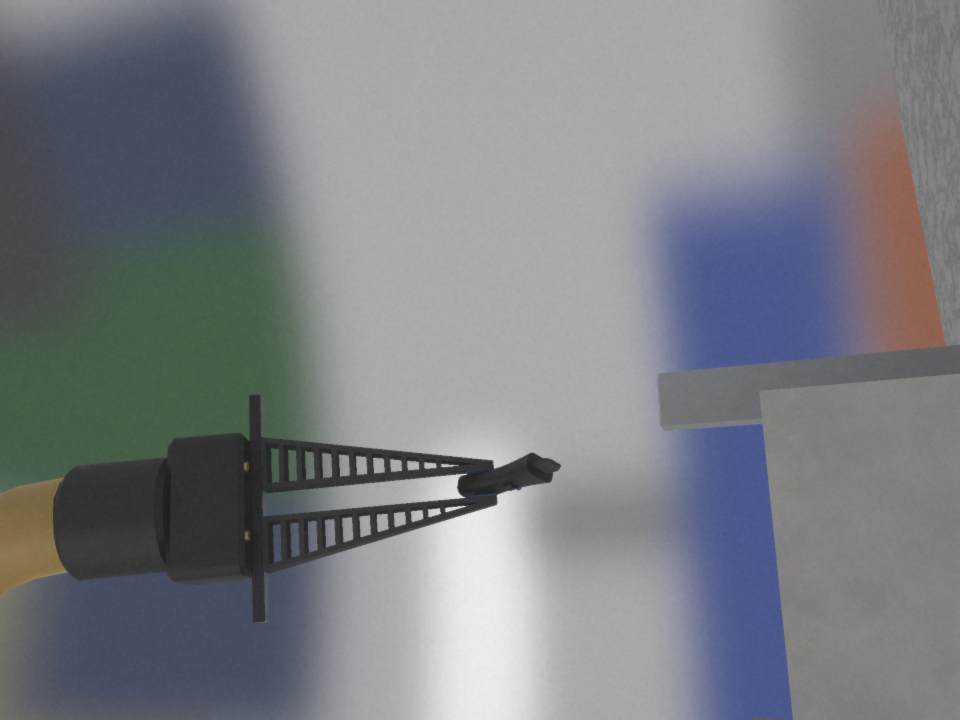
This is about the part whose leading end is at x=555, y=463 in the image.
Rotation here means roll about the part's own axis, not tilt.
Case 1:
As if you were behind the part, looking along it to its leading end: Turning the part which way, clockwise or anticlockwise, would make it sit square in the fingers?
Clockwise

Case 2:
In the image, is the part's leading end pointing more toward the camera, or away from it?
Toward

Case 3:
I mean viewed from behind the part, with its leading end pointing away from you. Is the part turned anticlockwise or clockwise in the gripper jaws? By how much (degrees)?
20 degrees anticlockwise

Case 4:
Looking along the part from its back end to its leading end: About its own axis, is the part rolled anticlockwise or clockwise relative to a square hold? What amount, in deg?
20 degrees anticlockwise

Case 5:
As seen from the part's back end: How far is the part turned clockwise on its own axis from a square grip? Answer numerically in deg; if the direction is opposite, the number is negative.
-20
